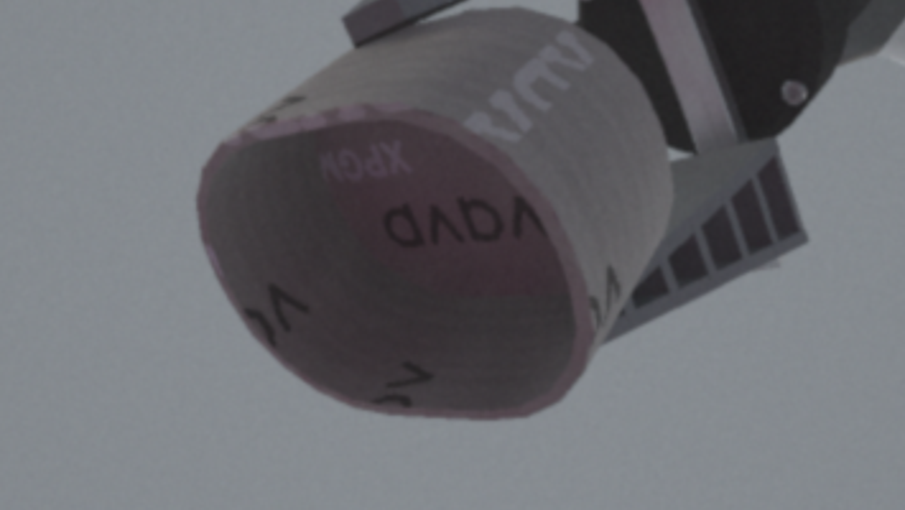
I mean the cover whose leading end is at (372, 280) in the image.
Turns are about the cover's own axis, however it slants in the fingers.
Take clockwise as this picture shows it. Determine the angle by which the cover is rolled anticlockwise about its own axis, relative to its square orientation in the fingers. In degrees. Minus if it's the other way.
-8.4
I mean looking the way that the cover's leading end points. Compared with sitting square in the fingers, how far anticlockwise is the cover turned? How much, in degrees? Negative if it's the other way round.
8.4
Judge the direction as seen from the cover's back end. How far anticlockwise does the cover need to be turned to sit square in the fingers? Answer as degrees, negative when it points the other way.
-8.4
